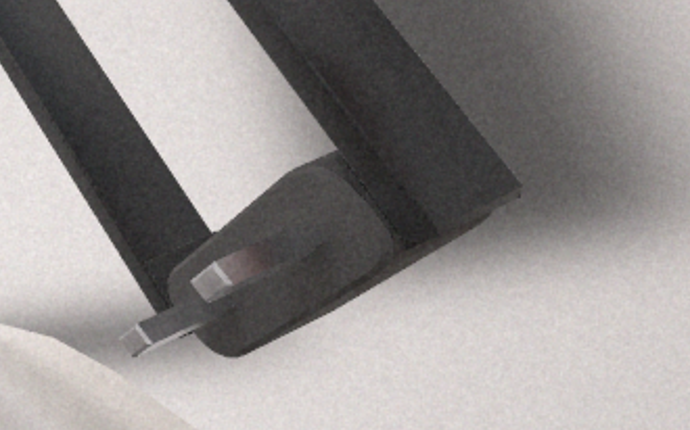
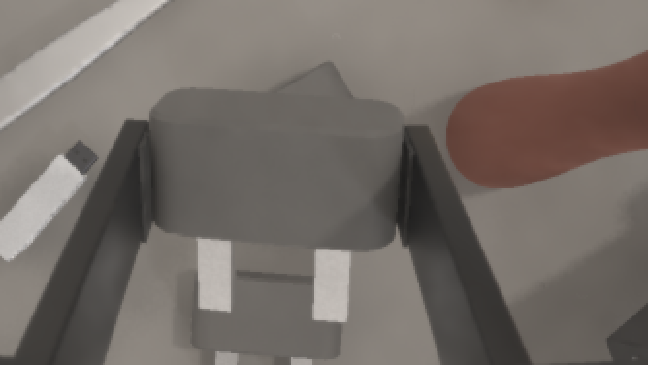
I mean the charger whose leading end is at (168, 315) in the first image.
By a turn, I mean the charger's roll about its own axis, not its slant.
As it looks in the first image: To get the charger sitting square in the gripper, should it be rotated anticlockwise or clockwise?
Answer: clockwise
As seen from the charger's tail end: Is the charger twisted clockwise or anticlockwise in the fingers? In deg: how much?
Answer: 9 deg clockwise
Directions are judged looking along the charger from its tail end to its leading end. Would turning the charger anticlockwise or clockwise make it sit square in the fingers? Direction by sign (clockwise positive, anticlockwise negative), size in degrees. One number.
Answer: -9
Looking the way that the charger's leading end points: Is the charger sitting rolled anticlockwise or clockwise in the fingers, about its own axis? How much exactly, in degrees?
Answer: 9 deg clockwise
